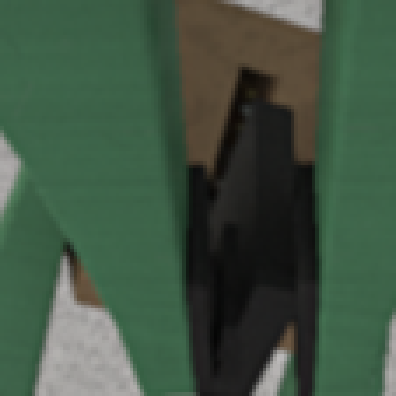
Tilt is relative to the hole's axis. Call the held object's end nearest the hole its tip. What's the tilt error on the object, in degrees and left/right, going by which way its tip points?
9° right
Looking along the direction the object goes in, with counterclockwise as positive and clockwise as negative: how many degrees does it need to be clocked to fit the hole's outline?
-4°
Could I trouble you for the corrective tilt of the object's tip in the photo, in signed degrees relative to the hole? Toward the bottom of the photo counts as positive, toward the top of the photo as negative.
+33°
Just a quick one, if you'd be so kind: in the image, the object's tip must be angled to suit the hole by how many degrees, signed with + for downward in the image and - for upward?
+33°
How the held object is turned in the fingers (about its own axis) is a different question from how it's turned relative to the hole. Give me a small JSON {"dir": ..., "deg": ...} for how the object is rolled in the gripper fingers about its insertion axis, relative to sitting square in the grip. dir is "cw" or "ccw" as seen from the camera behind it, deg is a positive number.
{"dir": "cw", "deg": 18}
